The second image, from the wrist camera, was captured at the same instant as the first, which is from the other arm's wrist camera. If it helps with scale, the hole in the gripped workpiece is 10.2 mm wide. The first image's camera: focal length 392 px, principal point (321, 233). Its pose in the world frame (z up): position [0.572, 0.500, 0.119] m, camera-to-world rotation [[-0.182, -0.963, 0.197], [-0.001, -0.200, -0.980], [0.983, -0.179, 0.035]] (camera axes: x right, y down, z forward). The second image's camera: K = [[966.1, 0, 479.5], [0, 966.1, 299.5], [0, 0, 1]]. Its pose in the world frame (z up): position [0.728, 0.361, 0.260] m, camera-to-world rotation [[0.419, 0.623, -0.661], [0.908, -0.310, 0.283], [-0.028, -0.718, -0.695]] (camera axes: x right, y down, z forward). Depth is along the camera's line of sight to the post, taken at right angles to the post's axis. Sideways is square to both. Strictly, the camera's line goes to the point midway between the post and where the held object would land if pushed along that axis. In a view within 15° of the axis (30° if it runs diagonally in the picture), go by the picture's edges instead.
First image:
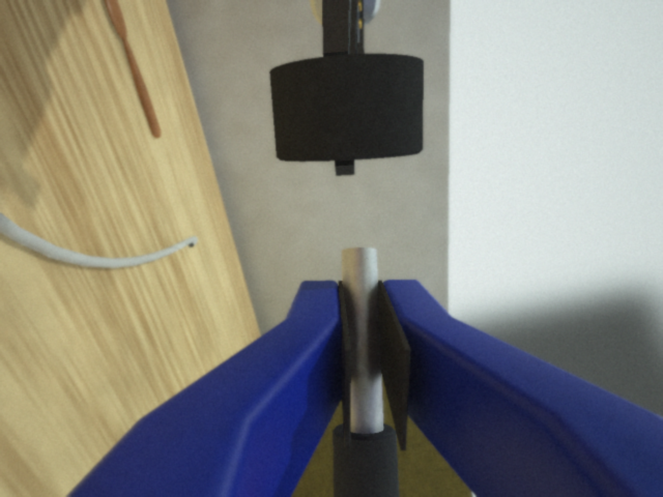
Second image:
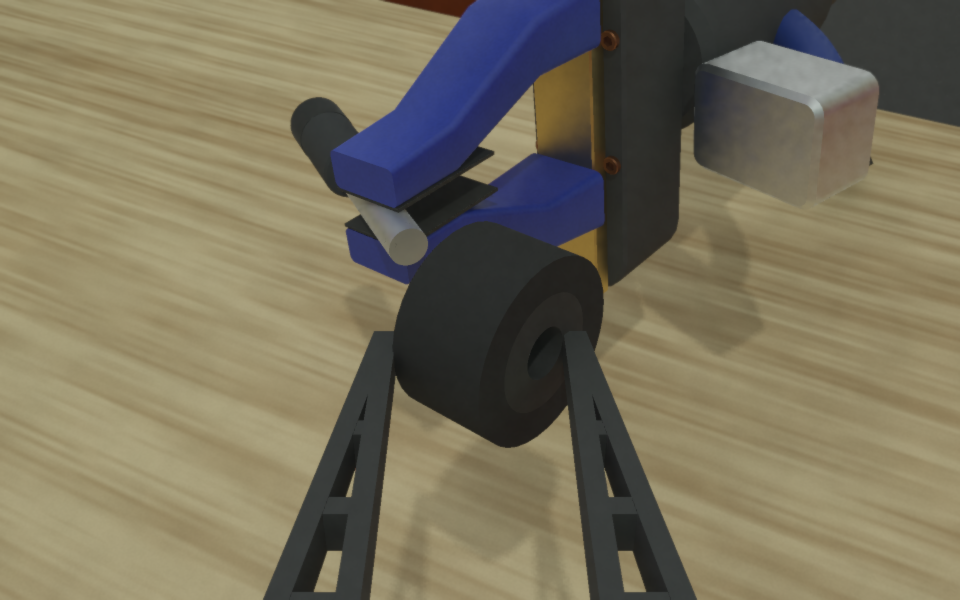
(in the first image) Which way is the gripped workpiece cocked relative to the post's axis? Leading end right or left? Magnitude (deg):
0°

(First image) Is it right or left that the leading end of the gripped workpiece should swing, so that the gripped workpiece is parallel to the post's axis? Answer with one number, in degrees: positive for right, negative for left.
0

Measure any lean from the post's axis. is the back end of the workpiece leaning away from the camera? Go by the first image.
no

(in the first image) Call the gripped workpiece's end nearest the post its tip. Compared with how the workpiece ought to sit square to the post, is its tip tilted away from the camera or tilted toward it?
Away from the camera

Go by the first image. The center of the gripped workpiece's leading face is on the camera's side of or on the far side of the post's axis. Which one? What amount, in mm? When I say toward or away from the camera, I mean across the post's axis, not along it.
1.1 mm to the camera's side

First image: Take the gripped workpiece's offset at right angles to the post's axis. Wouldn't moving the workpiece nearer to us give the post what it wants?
No

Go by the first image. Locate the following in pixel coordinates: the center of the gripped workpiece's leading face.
(348, 155)

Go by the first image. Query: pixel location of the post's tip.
(358, 250)

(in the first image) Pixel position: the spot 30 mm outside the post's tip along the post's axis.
(355, 135)

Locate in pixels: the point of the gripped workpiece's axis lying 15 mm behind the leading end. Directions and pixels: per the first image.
(346, 92)

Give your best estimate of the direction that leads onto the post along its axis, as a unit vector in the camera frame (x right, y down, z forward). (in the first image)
[0.01, 0.98, -0.22]

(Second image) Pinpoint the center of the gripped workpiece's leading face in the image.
(458, 312)

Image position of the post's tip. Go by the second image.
(408, 247)

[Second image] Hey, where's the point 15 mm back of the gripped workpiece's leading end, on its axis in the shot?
(521, 342)

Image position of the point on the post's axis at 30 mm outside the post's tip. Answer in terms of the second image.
(464, 322)

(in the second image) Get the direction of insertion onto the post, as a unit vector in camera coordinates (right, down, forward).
[-0.39, -0.49, 0.78]

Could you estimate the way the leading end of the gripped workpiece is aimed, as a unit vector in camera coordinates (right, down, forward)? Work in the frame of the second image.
[-0.76, -0.34, 0.55]

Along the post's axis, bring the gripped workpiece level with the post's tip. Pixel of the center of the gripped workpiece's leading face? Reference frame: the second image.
(414, 253)

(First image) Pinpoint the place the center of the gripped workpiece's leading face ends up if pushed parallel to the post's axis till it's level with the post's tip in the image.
(351, 250)
